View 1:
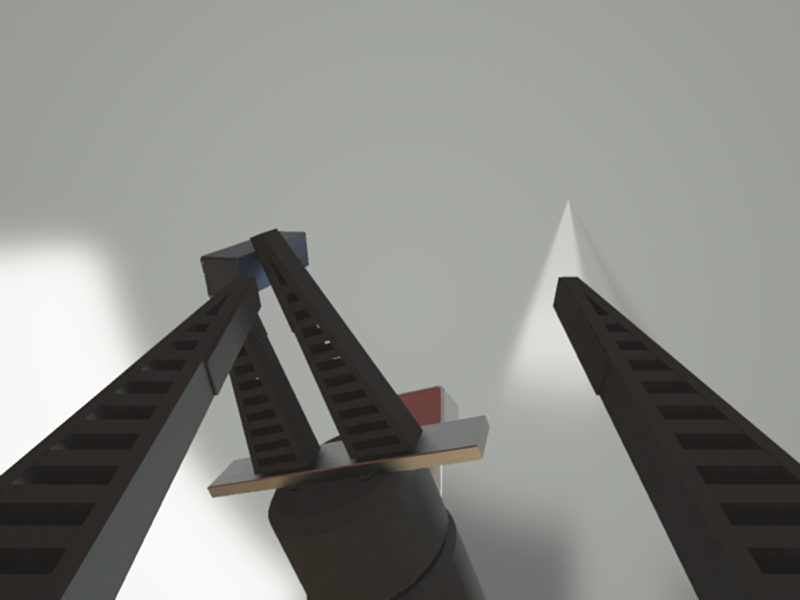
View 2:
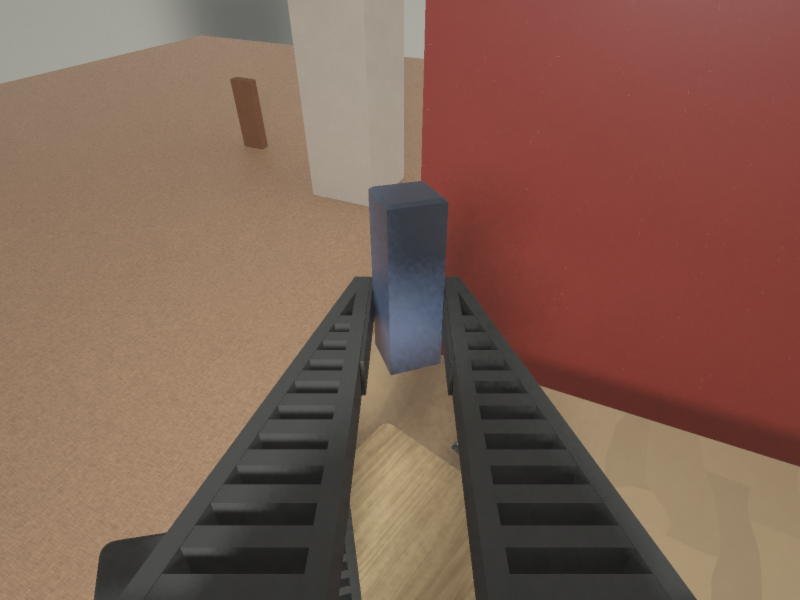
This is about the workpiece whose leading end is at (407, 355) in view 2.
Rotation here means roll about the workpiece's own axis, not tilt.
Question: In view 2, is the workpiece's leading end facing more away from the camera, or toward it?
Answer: Away
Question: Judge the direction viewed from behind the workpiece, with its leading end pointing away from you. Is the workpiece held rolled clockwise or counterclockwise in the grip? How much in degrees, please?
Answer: Counterclockwise, 20°
